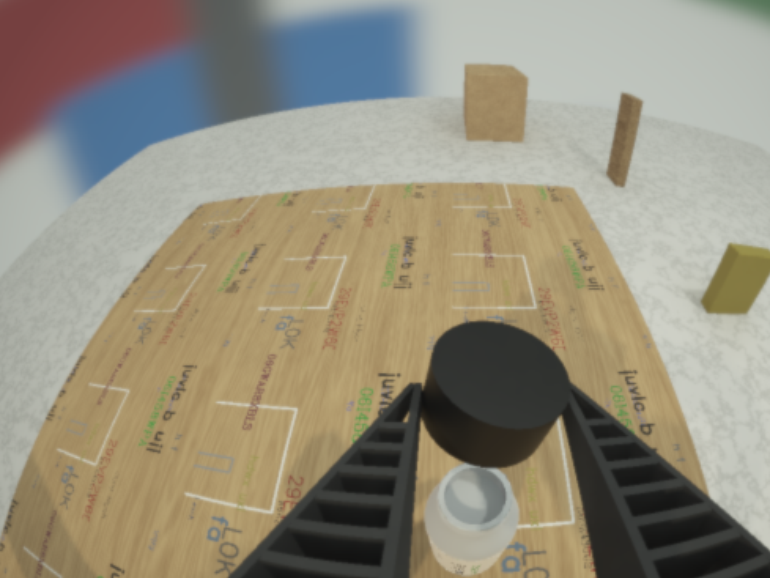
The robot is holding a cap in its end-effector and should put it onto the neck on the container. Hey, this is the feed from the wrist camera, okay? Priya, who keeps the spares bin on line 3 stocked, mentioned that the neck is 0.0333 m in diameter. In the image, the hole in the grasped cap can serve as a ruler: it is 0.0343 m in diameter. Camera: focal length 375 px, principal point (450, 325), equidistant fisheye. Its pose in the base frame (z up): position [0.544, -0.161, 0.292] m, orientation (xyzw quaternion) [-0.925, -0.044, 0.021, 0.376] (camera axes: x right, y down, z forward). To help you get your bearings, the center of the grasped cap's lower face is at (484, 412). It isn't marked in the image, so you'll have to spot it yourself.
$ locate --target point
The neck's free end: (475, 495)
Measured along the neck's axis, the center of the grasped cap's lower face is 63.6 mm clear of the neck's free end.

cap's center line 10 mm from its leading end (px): (493, 391)
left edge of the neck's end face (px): (439, 489)
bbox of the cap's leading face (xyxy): [420, 365, 543, 468]
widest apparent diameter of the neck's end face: 73 px
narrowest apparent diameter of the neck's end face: 66 px
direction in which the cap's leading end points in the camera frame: [-0.20, 0.75, 0.63]
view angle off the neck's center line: 18 degrees
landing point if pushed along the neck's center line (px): (474, 484)
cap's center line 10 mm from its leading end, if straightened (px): (486, 394)

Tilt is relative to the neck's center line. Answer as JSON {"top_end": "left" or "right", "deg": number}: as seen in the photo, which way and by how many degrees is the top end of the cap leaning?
{"top_end": "right", "deg": 11}

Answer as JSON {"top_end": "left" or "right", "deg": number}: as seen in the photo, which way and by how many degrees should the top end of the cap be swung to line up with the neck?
{"top_end": "left", "deg": 11}

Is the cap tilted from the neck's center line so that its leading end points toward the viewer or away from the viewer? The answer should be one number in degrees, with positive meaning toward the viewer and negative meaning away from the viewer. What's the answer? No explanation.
8

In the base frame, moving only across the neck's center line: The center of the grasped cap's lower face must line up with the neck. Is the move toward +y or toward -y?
-y

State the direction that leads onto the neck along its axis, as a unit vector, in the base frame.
[0.00, 0.00, -1.00]

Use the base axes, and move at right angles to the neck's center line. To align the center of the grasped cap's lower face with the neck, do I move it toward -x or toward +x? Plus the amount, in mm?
+x, 0.9 mm

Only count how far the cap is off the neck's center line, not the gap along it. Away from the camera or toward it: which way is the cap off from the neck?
away

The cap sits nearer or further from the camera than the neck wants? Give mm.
Further, 5.1 mm.

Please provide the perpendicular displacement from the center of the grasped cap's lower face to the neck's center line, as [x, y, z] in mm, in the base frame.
[0.9, -5.2, 0.0]
